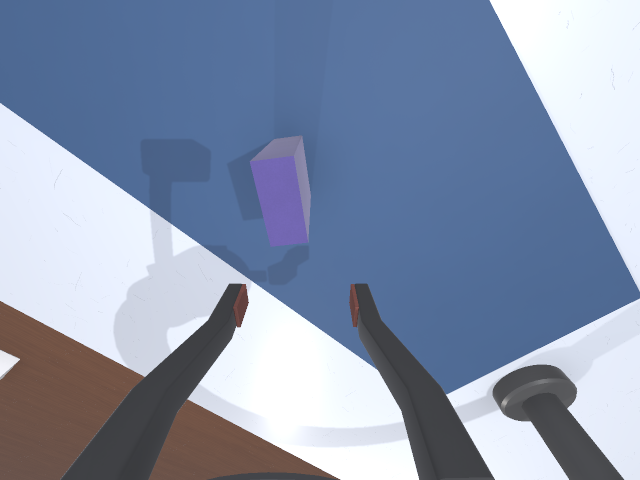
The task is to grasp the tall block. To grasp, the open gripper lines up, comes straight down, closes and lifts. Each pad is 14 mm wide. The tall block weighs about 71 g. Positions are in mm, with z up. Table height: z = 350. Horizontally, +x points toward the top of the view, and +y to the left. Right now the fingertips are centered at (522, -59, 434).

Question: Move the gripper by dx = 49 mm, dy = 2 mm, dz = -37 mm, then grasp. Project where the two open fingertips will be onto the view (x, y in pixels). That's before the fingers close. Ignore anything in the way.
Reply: (248, 193) and (344, 193)

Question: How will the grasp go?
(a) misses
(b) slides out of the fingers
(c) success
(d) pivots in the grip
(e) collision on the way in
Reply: c

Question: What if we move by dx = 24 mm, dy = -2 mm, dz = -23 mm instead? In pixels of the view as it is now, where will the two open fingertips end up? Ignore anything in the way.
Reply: (254, 239) and (351, 240)

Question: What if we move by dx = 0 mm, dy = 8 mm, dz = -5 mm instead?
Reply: (236, 287) and (335, 287)
